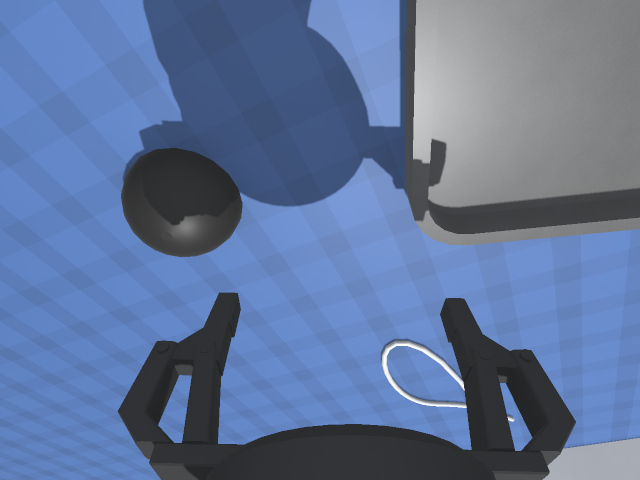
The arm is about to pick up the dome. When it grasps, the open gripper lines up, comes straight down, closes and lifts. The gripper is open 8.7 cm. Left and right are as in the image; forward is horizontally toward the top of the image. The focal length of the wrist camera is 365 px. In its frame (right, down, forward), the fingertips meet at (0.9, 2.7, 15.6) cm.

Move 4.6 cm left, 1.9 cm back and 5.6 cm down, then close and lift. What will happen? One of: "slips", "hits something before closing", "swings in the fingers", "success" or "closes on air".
hits something before closing

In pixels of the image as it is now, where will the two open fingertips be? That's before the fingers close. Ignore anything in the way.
(182, 248) and (332, 252)

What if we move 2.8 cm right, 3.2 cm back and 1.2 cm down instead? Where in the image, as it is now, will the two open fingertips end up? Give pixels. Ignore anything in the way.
(307, 325) and (478, 329)

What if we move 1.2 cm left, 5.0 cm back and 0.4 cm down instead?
(232, 357) and (398, 361)
